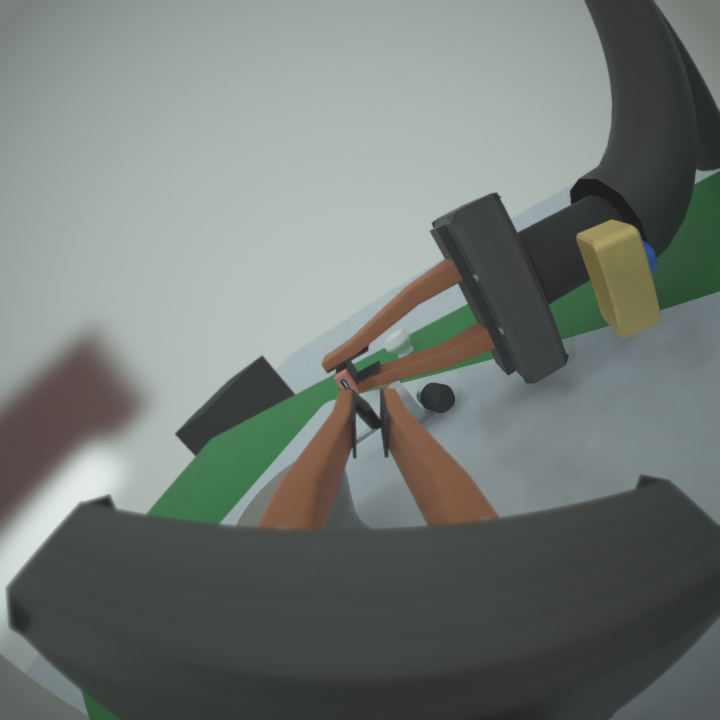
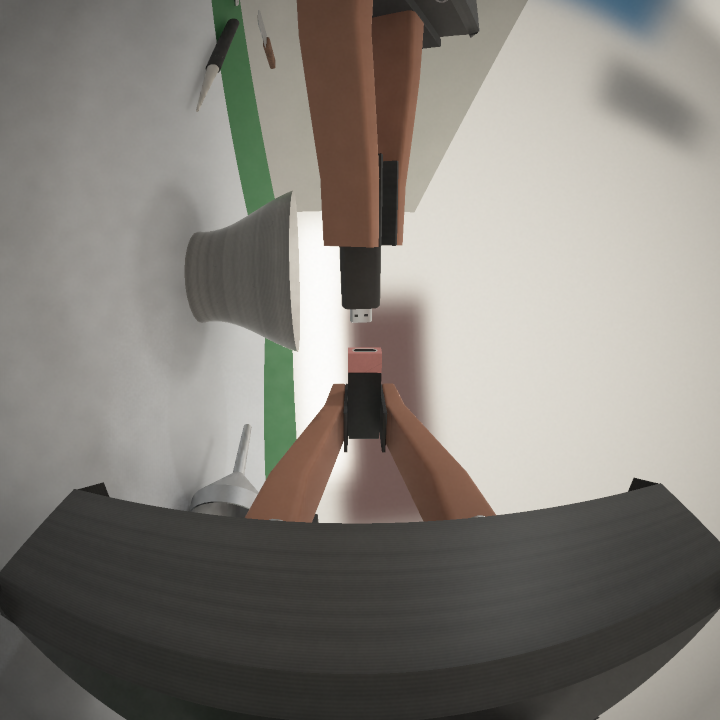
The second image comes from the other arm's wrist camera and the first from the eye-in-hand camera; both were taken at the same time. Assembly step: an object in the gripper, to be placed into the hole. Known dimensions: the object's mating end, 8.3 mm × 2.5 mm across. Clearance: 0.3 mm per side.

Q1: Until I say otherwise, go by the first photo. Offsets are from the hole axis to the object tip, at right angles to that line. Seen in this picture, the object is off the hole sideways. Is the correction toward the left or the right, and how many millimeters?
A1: Toward the left, 1.4 mm
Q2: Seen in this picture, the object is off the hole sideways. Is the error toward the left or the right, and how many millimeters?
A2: Toward the right, 1.4 mm
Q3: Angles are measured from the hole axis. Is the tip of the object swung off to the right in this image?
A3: No.
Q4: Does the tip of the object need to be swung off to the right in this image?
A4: Yes.
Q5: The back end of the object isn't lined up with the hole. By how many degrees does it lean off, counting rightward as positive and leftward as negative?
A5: +15°
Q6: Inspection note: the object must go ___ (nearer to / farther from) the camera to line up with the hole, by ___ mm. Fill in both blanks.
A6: Nearer to, 1.0 mm
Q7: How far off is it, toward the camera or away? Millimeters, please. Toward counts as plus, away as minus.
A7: -1.0 mm
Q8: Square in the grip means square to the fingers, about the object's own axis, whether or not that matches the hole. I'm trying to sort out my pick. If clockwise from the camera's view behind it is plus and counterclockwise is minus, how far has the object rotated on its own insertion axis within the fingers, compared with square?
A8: -32°
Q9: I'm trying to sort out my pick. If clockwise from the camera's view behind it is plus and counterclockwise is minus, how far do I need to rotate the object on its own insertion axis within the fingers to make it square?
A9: 32°
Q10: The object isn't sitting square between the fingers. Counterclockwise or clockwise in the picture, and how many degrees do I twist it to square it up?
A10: Clockwise, 32°
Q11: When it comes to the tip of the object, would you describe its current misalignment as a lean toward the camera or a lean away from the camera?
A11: Away
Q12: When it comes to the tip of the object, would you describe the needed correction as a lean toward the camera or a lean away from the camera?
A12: Toward
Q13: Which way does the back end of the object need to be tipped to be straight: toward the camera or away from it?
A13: The back end needs to be tipped away from the camera.
